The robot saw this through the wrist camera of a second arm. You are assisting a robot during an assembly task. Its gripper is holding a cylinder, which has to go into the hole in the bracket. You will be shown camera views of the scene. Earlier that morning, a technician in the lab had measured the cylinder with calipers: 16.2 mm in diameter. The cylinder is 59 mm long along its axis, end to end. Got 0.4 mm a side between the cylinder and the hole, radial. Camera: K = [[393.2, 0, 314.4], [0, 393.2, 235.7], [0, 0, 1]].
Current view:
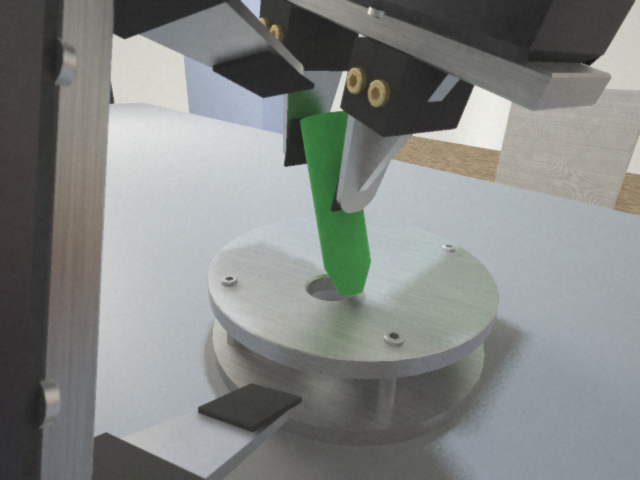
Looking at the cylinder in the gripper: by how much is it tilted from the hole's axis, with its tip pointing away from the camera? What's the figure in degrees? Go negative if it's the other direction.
-15

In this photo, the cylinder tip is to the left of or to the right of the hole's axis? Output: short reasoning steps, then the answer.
Tip at (351, 291), hole at (330, 286)
Gap along the axis ≈ 2.4 mm
Pushed straight in, it lands at (351, 297)
Its miss has a component of 21.3 px to the right
Scale that way ≈ 2.83 px/mm
Offset = 21.3 / 2.83 = 7.5 mm
Final answer: right

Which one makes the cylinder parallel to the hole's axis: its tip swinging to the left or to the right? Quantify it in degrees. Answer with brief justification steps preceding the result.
Tip at (351, 291)
50 mm back along its center line: (329, 145)
If it were straight, that would be at (362, 145)
The difference has a component of 34.2 px to the left
At about 3.23 px/mm, that's 34.2 / 3.23 = 10.6 mm
Its back end leans asin(10.6 / 50) = 12° that way, so its tip points to the right
Final answer: left, 12°

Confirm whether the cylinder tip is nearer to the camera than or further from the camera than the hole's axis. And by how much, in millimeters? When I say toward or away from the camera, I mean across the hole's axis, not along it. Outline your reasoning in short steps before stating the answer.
Tip at (351, 291), hole at (330, 286)
Gap along the axis ≈ 2.4 mm
Pushed straight in, it lands at (351, 297)
Its miss has a component of 9.6 px nearer to the camera
Scale that way ≈ 1.5 px/mm
Offset = 9.6 / 1.5 = 6.4 mm
Final answer: nearer, 6.4 mm

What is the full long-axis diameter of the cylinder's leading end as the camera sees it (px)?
23 px

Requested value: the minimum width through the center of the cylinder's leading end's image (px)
7 px

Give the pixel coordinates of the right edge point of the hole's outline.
(354, 288)

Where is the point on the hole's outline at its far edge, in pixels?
(331, 275)

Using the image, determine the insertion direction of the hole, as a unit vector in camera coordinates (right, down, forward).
[-0.03, 0.91, 0.40]

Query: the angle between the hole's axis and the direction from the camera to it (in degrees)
59°

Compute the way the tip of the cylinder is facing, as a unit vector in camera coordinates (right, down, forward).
[0.16, 0.98, 0.13]
